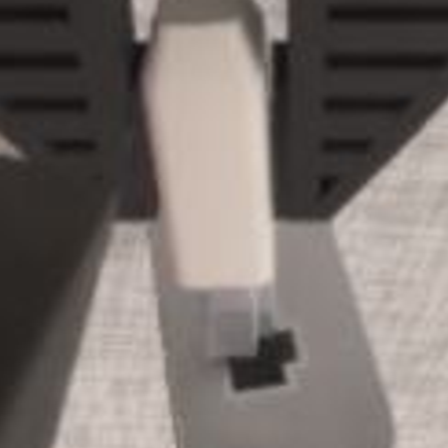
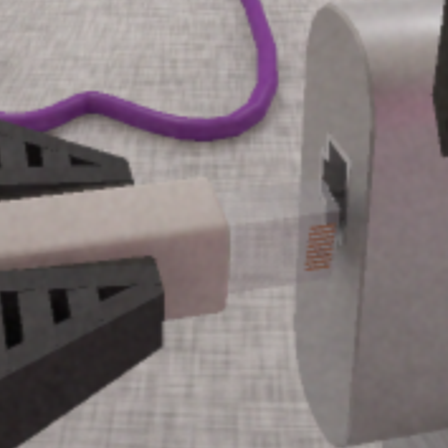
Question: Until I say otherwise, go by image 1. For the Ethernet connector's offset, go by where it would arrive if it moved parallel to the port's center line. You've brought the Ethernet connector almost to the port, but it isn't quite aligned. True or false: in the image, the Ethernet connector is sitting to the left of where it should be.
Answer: True
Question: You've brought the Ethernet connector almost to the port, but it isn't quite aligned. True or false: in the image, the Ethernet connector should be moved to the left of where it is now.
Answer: False
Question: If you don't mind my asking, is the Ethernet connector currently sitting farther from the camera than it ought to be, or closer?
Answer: farther
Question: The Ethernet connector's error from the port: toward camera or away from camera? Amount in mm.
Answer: Away from camera, 3.7 mm.
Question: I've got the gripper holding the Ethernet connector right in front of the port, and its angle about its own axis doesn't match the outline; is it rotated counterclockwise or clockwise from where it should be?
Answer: It's rotated 11° clockwise from where it should be.
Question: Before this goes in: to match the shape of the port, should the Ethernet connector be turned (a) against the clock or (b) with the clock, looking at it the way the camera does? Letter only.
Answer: a
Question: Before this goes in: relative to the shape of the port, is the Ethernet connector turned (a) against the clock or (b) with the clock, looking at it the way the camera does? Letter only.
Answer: b
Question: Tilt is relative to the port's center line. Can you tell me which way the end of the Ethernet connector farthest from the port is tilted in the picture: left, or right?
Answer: Left
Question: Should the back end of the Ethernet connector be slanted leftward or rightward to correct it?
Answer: It should be slanted rightward.
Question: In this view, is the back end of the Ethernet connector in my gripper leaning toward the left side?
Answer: Yes
